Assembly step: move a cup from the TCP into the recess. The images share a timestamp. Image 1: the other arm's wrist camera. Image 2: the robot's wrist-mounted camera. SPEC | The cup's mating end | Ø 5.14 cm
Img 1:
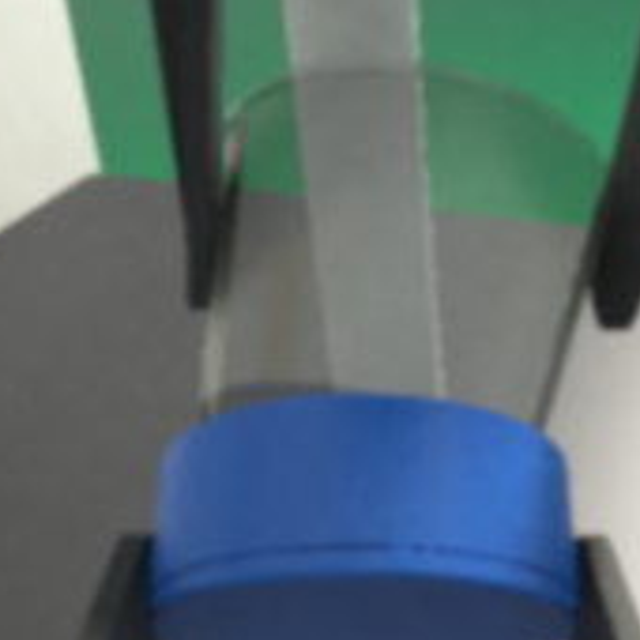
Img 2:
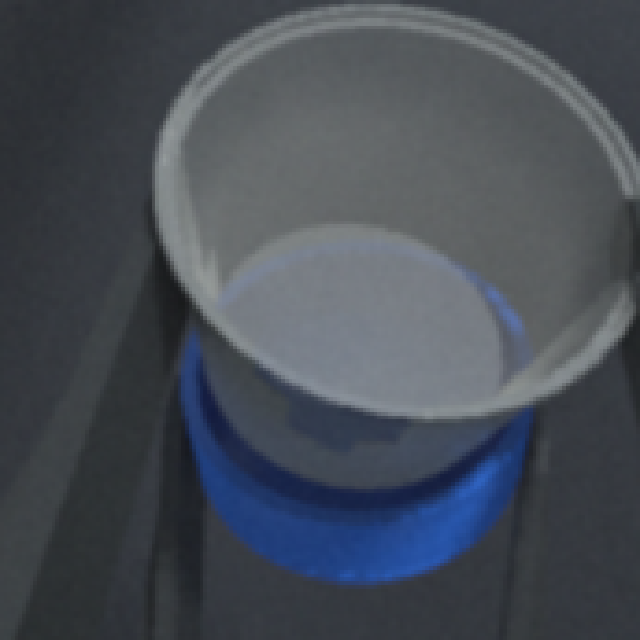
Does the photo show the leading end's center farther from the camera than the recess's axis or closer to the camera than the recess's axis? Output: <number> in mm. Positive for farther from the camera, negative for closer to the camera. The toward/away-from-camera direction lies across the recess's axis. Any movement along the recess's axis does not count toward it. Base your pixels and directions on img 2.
0.5

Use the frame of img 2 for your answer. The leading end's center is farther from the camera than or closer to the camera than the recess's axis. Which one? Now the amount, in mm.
farther, 0.5 mm

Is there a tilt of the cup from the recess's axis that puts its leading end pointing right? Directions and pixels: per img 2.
no

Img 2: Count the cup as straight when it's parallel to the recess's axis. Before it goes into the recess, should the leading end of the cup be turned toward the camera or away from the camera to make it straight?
toward

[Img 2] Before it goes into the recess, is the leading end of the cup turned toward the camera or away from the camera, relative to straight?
away

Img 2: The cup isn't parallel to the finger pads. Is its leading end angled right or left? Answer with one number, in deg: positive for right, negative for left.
-10
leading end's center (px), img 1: [364, 448]
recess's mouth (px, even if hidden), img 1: [364, 485]
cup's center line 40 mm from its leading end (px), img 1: [409, 222]
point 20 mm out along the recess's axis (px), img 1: [365, 367]
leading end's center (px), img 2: [357, 347]
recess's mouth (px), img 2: [358, 370]
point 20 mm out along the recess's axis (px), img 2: [356, 300]
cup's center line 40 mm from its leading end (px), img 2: [401, 217]
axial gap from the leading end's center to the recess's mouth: 6.2 mm
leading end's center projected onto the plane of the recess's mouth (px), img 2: [358, 368]
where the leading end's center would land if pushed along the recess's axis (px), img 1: [364, 486]
